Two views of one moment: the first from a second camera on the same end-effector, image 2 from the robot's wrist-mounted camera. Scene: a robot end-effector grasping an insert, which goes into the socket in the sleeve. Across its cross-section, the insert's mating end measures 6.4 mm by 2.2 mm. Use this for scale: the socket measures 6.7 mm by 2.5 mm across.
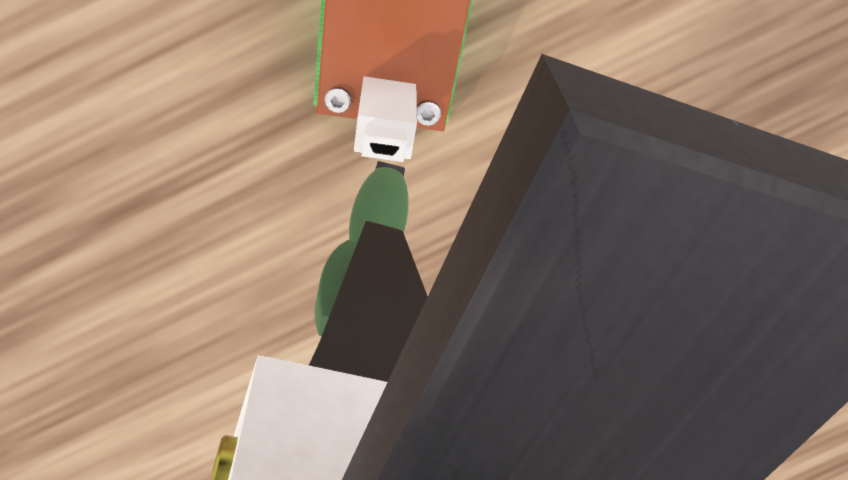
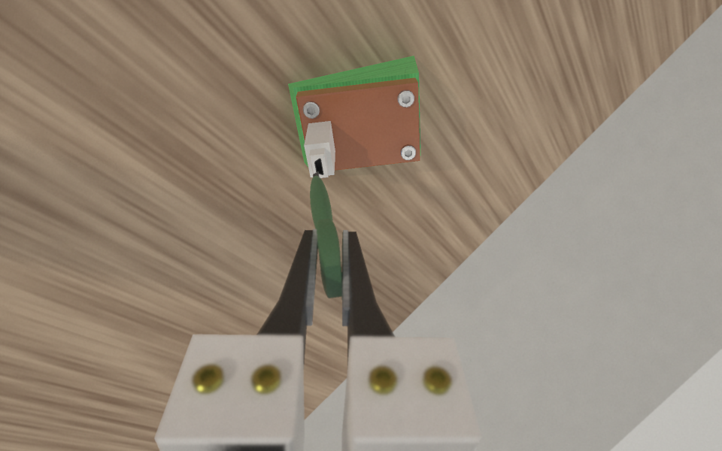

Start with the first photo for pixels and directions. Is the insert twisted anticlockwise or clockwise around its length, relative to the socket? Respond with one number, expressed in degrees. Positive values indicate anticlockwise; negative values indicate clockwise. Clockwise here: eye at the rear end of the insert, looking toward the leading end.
-4.7
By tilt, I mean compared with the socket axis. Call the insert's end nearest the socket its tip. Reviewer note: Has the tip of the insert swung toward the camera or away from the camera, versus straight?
The tip has swung 8.1° away from the camera.
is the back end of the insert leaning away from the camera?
no
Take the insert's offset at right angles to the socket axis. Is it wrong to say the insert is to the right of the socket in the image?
No
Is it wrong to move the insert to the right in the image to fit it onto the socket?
Yes
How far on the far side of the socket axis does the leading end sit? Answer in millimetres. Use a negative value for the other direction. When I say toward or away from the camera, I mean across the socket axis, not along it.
1.2
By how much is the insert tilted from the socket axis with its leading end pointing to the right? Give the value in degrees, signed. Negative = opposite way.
4.0
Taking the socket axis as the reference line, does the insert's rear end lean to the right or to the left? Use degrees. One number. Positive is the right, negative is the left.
-4.0
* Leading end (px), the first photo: [390, 168]
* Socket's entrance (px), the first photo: [384, 149]
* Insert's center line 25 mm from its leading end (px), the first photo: [379, 216]
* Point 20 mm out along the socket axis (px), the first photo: [380, 195]
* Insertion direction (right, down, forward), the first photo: [-0.02, -0.59, 0.81]
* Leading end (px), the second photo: [316, 179]
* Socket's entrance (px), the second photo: [318, 167]
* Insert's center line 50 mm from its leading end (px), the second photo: [328, 252]
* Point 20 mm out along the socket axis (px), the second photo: [315, 193]
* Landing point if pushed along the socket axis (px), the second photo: [316, 171]
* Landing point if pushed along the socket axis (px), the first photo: [391, 154]
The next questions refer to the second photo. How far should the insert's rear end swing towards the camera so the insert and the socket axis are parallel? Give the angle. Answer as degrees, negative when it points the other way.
-6.5
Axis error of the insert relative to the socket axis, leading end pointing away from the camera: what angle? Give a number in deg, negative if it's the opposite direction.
6.5
